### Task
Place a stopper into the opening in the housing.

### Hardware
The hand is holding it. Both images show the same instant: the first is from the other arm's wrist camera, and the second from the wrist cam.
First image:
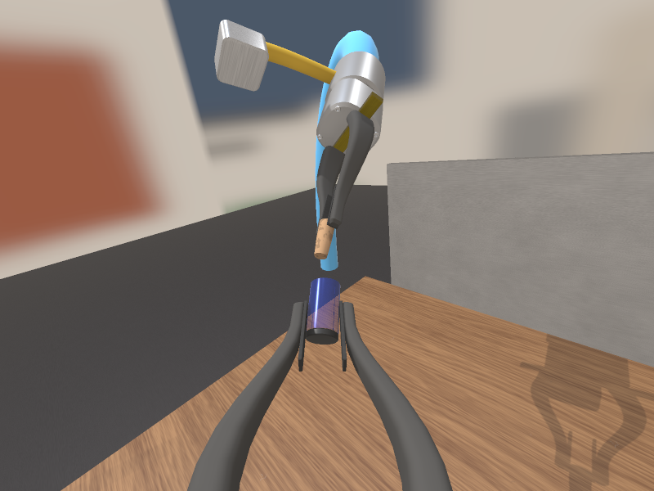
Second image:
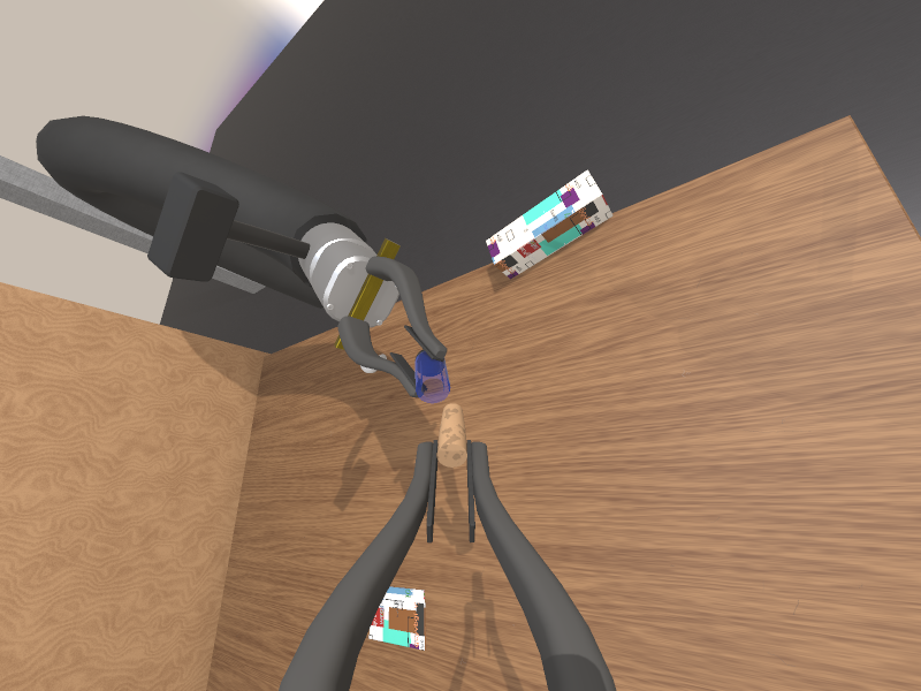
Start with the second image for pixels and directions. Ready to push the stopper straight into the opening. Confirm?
No. Swing the stopper's rear end 7° right and 3° closer to the camera, pivoting on its tip. Move the stopper 7.7 mm left and 0.7 mm farther from the camera. Then slide it straight in.
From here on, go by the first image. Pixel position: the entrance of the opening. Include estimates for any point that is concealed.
(325, 285)
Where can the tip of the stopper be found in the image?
(320, 256)
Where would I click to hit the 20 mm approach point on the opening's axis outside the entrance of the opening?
(327, 257)
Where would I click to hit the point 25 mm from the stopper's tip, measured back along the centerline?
(326, 226)
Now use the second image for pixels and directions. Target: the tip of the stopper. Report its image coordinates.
(452, 411)
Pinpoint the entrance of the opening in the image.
(433, 388)
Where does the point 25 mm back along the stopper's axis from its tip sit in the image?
(452, 450)
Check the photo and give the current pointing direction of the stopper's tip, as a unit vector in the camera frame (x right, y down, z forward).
[-0.01, -0.45, 0.90]
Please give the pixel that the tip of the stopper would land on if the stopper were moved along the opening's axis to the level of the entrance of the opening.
(447, 384)
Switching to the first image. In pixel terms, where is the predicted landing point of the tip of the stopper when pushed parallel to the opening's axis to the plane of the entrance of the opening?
(317, 288)
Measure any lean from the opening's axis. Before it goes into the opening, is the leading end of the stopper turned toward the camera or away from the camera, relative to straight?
away
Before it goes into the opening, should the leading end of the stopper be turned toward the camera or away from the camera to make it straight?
toward
